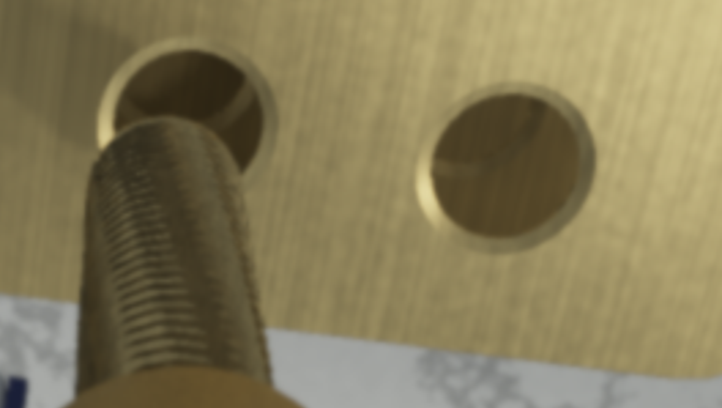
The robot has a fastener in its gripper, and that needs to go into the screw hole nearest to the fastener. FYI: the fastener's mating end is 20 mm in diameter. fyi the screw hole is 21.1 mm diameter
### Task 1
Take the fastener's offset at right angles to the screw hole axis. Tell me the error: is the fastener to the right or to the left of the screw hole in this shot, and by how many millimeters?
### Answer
To the left, 3.8 millimeters
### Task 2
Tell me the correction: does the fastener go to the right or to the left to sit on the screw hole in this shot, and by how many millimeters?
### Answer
To the right, 3.8 millimeters
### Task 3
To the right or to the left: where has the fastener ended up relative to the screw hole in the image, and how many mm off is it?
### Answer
To the left, 3.8 mm
